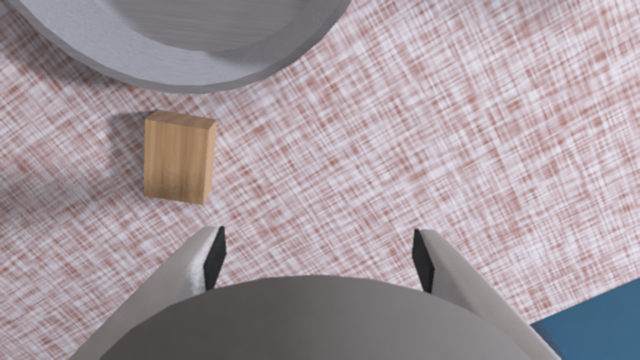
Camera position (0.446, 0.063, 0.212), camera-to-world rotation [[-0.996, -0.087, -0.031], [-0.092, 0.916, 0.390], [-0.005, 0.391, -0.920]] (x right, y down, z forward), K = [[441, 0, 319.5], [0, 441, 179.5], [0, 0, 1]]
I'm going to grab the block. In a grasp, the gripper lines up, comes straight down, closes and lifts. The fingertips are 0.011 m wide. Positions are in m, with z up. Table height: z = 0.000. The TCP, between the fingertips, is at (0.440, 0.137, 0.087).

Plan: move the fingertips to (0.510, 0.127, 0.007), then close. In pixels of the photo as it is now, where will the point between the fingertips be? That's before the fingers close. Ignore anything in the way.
(175, 124)

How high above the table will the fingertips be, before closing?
0.007 m

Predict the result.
It's held firmly, and lifts cleanly.

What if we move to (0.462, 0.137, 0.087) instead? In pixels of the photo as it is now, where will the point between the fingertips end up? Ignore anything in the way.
(251, 235)

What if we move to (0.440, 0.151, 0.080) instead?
(315, 264)

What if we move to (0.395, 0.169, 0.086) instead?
(435, 324)

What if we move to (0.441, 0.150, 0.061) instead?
(313, 234)
